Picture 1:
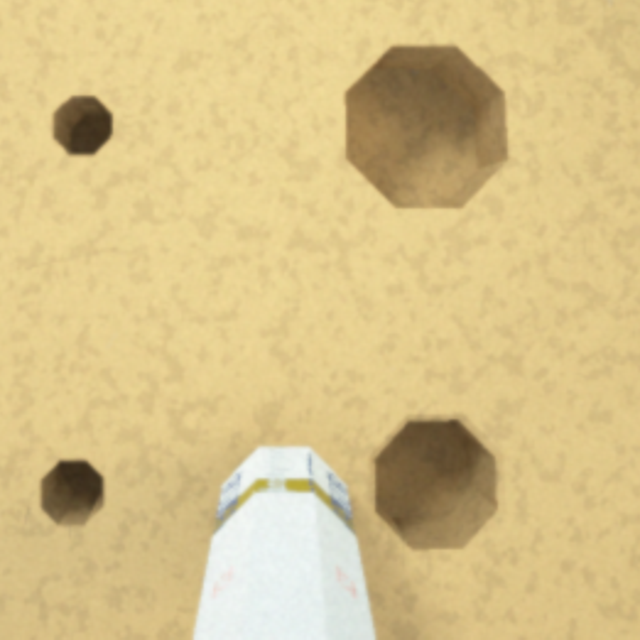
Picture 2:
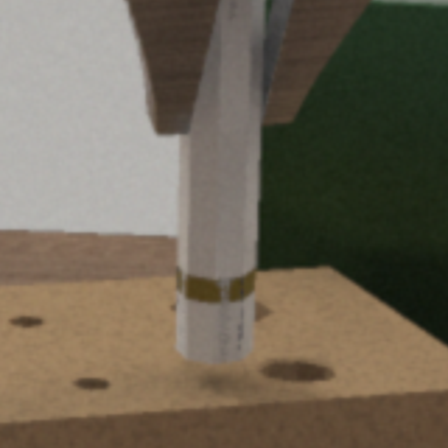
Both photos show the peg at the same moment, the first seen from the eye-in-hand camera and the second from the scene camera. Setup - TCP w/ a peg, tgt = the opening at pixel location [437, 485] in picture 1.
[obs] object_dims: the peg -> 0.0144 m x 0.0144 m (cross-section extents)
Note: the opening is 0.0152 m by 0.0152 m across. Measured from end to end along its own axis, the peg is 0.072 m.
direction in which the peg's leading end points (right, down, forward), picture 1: [0.00, 0.10, 1.00]
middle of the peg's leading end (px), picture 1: (284, 511)
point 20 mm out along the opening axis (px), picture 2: (304, 271)

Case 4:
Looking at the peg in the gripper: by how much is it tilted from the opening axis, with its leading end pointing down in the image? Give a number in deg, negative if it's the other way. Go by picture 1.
-5

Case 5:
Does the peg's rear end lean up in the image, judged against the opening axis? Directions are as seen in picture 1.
no

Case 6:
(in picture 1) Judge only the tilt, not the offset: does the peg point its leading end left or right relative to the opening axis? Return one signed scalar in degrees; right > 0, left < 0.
+3

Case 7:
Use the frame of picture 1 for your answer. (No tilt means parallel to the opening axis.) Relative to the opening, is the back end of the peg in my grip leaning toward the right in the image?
No
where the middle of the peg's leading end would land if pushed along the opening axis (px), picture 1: (281, 500)
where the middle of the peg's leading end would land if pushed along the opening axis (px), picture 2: (212, 377)
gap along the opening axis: 6 mm
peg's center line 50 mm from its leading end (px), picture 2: (220, 99)
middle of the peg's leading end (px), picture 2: (214, 349)

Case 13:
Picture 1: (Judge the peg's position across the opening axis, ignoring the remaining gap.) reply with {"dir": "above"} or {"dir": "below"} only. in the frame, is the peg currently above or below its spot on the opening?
{"dir": "below"}

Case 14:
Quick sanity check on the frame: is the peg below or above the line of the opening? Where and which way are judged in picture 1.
Below
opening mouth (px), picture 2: (298, 369)
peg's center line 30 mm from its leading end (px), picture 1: (284, 619)

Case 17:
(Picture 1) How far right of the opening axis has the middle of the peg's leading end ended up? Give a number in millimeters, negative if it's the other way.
-19
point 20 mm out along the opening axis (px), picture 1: (474, 525)

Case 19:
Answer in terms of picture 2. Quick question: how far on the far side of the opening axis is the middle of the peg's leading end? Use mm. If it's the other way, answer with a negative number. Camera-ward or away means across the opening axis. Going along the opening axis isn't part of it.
-9

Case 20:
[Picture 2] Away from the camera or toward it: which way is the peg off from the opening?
toward
